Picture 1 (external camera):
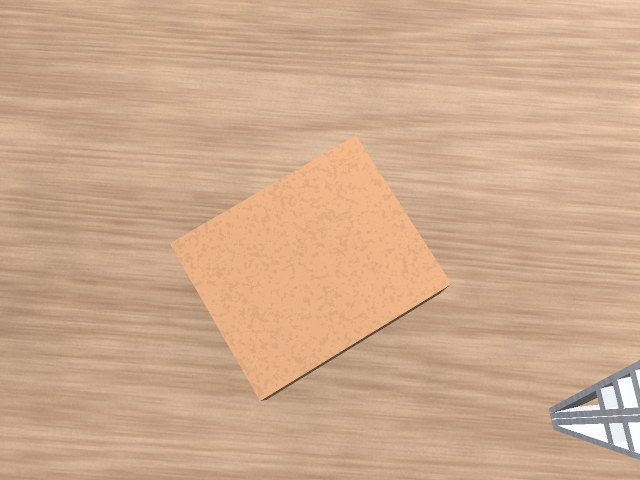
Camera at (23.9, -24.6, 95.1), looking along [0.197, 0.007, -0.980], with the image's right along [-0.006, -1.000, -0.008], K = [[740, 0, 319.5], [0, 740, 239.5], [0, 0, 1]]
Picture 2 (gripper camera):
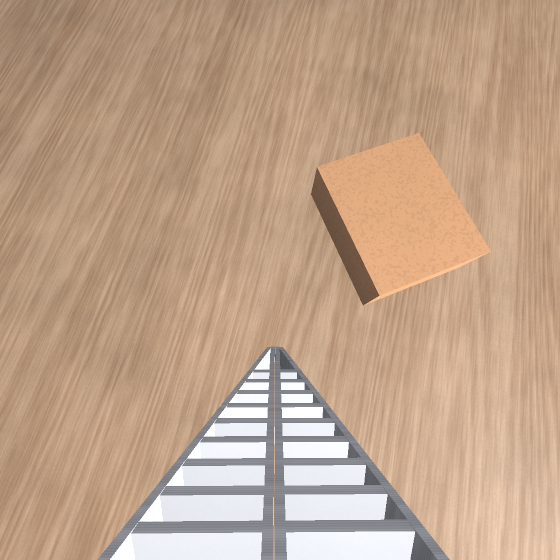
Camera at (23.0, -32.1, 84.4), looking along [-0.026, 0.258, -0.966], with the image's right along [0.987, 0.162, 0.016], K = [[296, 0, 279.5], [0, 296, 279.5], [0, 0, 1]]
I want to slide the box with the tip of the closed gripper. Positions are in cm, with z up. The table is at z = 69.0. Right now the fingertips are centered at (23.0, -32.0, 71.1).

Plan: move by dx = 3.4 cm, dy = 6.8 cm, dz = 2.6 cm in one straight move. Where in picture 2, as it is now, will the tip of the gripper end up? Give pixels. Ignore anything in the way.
(384, 200)

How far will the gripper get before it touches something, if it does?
All the way
